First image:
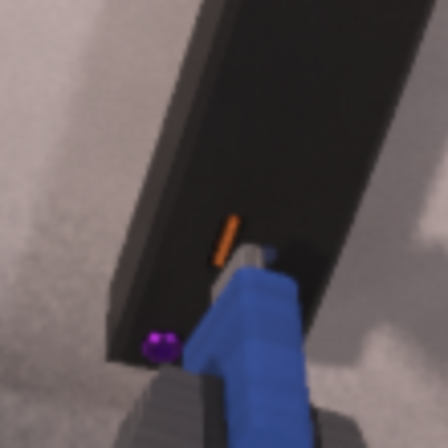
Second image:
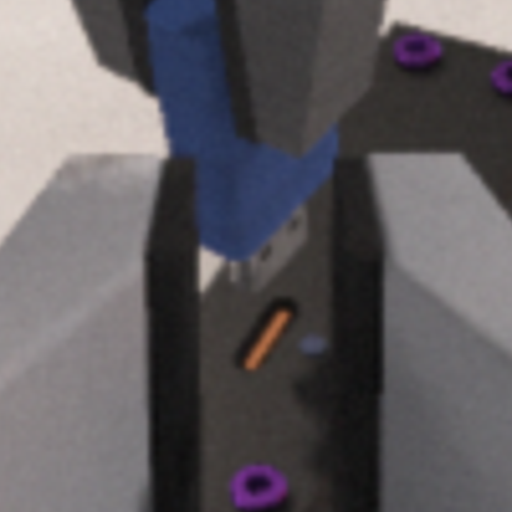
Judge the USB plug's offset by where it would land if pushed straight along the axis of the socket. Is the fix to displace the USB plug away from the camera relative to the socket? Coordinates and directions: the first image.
Yes
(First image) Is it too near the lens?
Yes
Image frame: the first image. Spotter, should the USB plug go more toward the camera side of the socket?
No
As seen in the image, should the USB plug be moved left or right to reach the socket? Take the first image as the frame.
Left
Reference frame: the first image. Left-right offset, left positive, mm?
-0.7 mm
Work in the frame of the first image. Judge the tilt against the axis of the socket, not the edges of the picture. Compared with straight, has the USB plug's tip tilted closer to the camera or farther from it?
Closer to the camera.
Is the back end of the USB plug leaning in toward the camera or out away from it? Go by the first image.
away
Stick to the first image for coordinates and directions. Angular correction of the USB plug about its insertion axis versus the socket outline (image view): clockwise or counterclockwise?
counterclockwise
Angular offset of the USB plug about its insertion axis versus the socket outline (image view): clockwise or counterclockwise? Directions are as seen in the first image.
clockwise
